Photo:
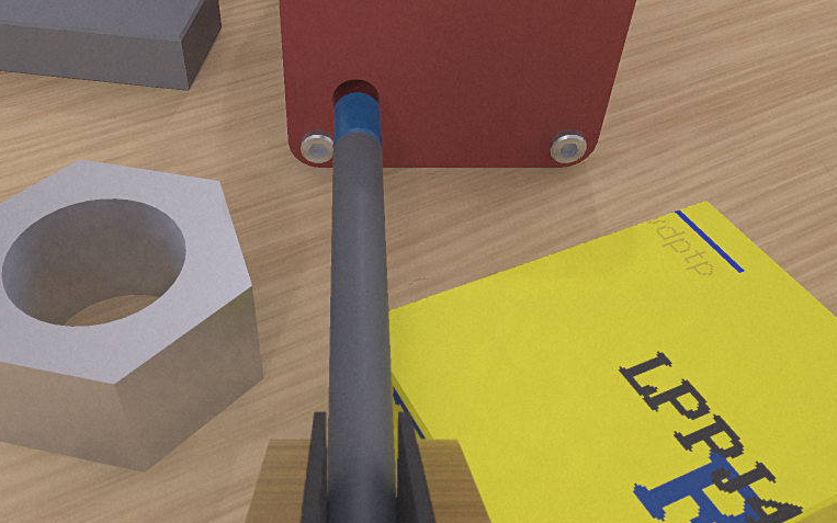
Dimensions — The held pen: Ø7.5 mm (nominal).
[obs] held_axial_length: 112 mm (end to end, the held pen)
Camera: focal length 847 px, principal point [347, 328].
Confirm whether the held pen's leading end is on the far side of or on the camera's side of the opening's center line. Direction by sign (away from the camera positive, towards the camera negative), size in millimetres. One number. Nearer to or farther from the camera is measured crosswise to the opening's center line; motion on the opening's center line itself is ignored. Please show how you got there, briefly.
Leading end at [357, 109], opening at [355, 100]
Gap along the axis ≈ 10.4 mm
Pushed straight in, it lands at [356, 72]
Its miss has a component of 27.1 px towards the camera
Scale that way ≈ 5.06 px/mm
Offset = 27.1 / 5.06 = 5.4 mm
Answer: -5.4
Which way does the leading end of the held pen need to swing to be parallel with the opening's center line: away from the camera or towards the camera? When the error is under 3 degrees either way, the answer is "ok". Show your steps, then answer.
Leading end at [357, 109]
50 mm back along its center line: [359, 349]
If it were straight, that would be at [359, 349]
The difference has a component of 0.0 px away from the camera
At about 5.15 px/mm, that's 0.0 / 5.15 = 0.0 mm
Its tail end leans asin(0.0 / 50) = 0° that way
Answer: ok
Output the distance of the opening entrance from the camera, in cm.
15.3 cm
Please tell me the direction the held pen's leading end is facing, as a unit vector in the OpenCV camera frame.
[0.00, -0.76, 0.65]
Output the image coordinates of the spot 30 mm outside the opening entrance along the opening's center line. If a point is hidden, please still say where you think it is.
[357, 215]
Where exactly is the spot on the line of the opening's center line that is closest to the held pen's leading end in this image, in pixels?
[356, 136]
